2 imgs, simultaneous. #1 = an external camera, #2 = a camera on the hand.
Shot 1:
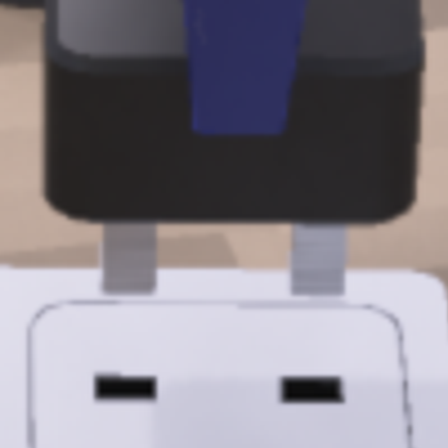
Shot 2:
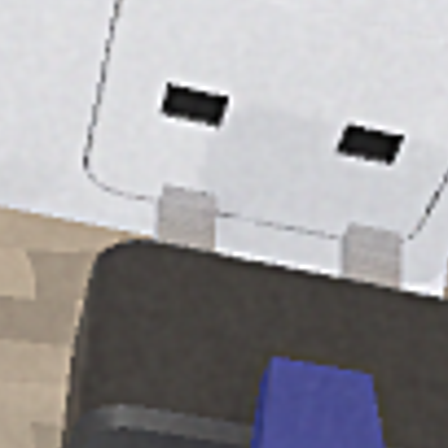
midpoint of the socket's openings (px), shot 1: [218, 389]
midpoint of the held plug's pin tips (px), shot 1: [222, 288]
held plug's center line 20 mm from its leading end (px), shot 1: [227, 146]
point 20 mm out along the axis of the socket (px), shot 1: [224, 250]
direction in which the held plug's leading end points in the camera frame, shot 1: [0.01, 0.82, 0.58]
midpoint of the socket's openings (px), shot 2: [283, 125]
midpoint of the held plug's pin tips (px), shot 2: [280, 216]
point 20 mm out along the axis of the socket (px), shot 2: [279, 252]
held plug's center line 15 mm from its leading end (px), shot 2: [276, 319]
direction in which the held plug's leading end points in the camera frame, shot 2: [0.02, -0.88, 0.48]
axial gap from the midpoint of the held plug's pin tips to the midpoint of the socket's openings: 14.6 mm
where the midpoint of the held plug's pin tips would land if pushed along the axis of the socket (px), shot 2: [282, 125]
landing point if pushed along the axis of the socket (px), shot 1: [218, 389]
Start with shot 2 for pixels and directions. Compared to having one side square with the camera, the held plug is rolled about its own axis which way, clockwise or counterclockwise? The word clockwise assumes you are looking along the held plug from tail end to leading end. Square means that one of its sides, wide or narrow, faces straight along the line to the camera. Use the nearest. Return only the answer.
clockwise
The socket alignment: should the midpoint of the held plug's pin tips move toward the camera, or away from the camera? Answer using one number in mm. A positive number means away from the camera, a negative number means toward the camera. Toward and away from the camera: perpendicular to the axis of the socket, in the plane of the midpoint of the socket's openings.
0.0
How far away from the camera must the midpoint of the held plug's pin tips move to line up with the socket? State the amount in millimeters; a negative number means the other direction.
0.0
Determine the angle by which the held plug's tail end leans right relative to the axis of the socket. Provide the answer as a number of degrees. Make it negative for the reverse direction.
0
